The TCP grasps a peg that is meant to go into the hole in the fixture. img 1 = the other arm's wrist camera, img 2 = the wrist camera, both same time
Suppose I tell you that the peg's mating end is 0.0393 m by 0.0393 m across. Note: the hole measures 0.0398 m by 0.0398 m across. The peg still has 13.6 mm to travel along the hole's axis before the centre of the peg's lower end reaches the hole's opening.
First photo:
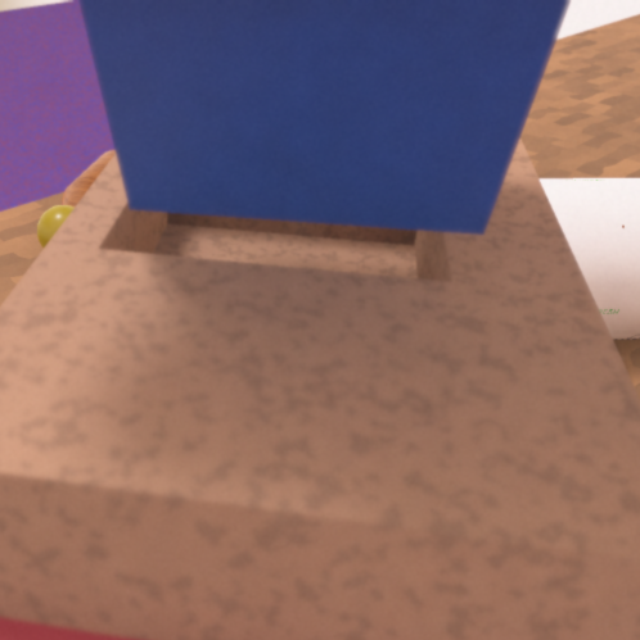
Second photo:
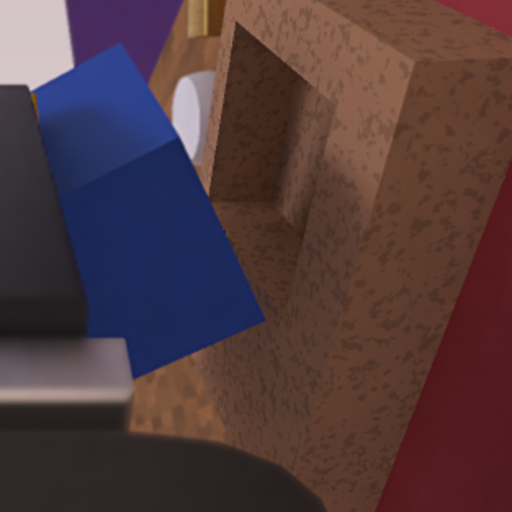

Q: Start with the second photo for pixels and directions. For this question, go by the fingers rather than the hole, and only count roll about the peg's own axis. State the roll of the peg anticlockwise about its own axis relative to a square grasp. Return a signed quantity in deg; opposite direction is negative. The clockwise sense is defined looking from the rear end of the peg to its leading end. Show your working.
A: Across its leading end, its midline runs from (146, 83) to (226, 253)
Square in the fingers, that would run from (145, 82) to (227, 253)
So it's rolled about 0°
Answer: 0
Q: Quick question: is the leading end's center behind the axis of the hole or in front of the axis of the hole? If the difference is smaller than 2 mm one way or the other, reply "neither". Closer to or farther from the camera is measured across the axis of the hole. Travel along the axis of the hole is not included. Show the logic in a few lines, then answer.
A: The second photo: leading end at (189, 174), hole at (258, 163)
The first photo: leading end at (316, 93), hole at (284, 197)
Let g be the gap along the axis, d the offset away from the second photo's camera, and s the offset downward in the second photo
s ≈ 1.2 mm
In the second photo it looks 11.5 mm out along the axis: 0.92 g + 0.4 d = 11.5
In the first photo it looks 2.8 mm across the axis (right is positive): -0.9 d + 0.44 s = 2.8
Solving: g = 13.6 mm, d = -2.5 mm
Answer: in front
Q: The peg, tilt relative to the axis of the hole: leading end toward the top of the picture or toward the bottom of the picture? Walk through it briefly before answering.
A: Leading end at (189, 174)
20 mm back along its center line: (87, 225)
If it were straight, that would be at (76, 180)
The difference has a component of 46.3 px toward the bottom of the picture
At about 5.68 px/mm, that's 46.3 / 5.68 = 8.2 mm
Its rear end leans asin(8.2 / 20) = 24° that way, so its leading end points toward the top of the picture
Answer: up
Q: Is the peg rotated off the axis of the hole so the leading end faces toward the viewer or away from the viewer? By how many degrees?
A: 16 degrees toward
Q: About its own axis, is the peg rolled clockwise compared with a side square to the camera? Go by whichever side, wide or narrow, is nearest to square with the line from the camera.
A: yes
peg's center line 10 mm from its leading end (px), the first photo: (321, 24)
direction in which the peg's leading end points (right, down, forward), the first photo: [0.09, 0.45, 0.89]
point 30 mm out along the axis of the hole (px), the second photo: (93, 172)
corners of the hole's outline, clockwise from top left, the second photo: (235, 20), (335, 105), (283, 321), (207, 202)
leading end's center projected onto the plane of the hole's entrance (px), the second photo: (264, 170)
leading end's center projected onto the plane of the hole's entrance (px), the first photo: (306, 199)
